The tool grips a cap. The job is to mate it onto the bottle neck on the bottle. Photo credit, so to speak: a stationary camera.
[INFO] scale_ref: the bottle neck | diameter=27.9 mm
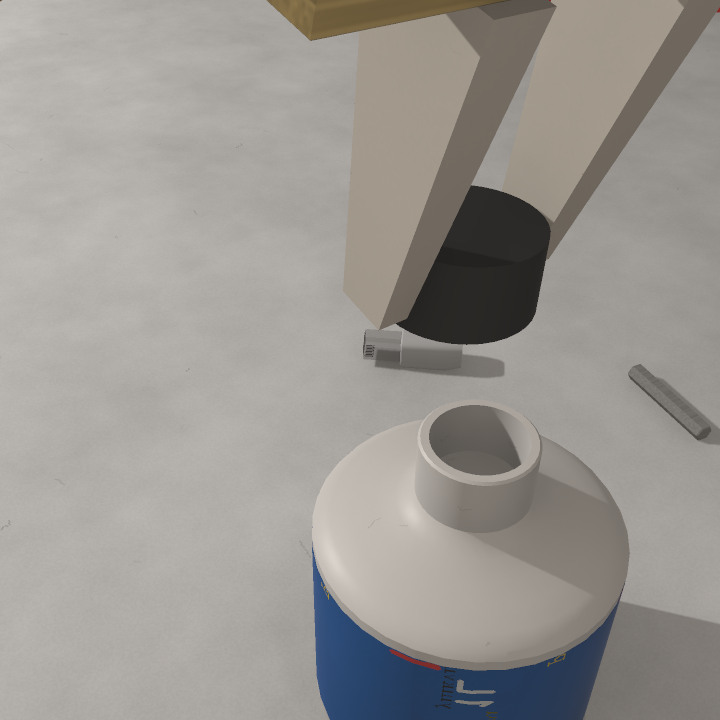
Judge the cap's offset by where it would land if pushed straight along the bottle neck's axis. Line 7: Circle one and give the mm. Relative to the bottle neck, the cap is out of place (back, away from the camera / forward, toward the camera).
Back, away from the camera, 1.2 mm

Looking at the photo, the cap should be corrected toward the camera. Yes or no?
Yes

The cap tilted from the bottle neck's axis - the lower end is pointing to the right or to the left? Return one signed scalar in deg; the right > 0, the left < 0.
-2

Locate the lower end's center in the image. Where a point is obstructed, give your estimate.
(455, 298)

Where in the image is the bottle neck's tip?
(479, 438)

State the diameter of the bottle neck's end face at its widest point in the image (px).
120

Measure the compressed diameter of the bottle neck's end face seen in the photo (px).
81

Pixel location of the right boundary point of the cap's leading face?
(536, 308)

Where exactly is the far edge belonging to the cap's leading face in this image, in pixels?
(461, 257)

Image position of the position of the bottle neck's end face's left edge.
(420, 431)

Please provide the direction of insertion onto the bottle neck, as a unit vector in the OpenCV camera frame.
[-0.01, 0.78, 0.63]

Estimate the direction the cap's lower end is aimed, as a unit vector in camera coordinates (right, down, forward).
[-0.05, 0.79, 0.61]

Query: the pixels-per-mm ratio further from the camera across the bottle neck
3.0

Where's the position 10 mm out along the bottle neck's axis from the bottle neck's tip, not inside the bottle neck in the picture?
(484, 405)

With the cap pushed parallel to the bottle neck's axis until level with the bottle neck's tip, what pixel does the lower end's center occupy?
(443, 430)
